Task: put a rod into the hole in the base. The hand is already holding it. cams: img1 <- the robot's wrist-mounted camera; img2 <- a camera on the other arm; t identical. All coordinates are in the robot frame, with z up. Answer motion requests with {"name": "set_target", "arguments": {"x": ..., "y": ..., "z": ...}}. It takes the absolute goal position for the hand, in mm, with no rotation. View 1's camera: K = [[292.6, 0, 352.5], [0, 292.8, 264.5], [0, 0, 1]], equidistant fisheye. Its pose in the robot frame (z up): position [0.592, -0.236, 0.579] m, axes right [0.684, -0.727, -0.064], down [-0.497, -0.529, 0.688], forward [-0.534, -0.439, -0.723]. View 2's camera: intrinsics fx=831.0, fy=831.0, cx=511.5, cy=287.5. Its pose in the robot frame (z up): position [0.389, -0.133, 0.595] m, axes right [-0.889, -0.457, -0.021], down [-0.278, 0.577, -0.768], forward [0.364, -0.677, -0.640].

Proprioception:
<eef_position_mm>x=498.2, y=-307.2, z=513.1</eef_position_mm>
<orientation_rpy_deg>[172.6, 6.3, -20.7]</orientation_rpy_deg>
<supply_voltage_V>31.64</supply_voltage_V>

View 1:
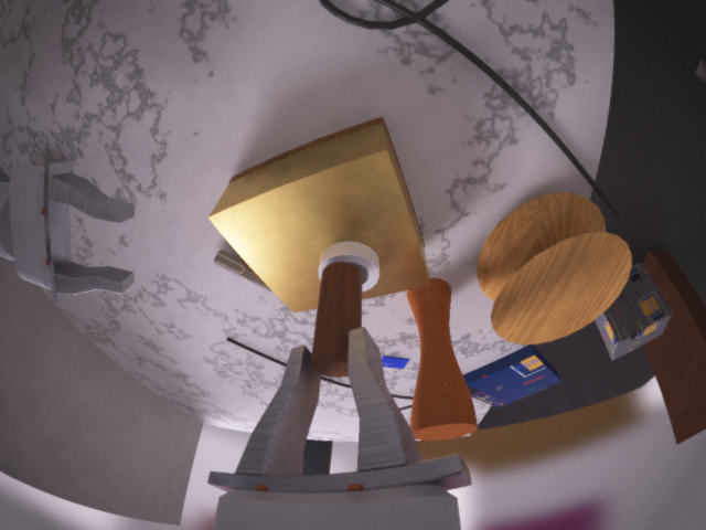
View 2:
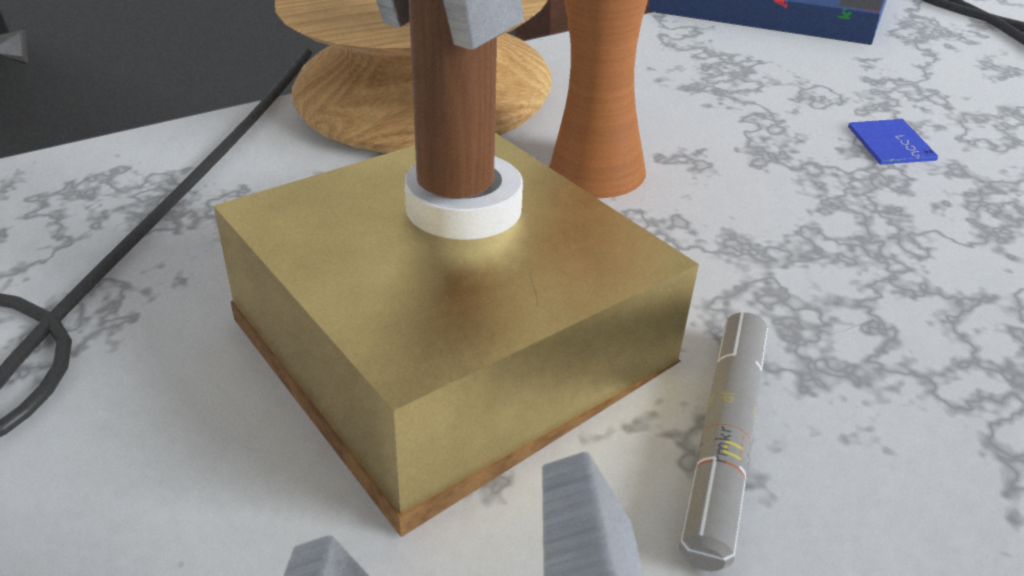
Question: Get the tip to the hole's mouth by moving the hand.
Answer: {"name": "set_target", "arguments": {"x": 498.3, "y": -312.0, "z": 511.5}}
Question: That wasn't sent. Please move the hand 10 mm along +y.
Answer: {"name": "set_target", "arguments": {"x": 498.2, "y": -297.2, "z": 513.1}}
